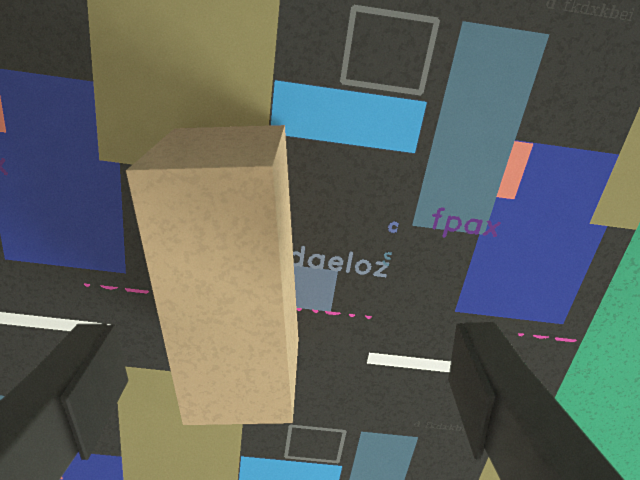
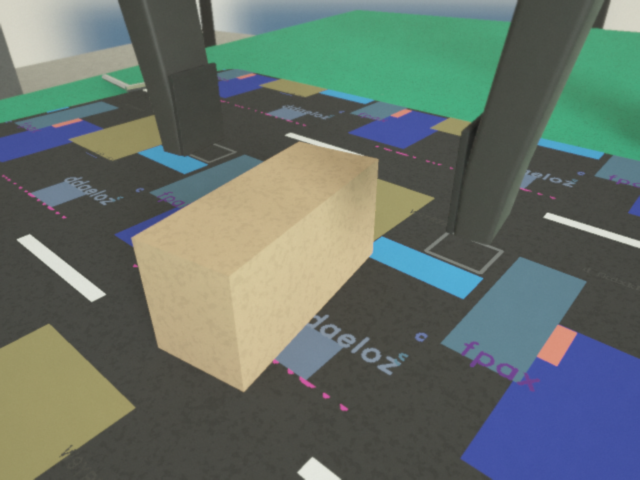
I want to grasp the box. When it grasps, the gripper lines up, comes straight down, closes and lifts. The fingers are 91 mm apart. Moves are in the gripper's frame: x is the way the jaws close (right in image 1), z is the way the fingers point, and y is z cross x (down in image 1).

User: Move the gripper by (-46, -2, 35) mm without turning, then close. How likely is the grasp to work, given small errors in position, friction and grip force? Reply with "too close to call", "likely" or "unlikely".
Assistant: too close to call

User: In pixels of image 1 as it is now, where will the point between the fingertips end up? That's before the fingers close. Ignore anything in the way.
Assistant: (157, 278)

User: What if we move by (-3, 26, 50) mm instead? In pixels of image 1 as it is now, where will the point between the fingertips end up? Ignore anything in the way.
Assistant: (290, 319)

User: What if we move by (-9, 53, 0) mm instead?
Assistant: (266, 479)

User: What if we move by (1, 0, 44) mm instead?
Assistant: (296, 271)

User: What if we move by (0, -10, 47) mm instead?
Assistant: (294, 244)
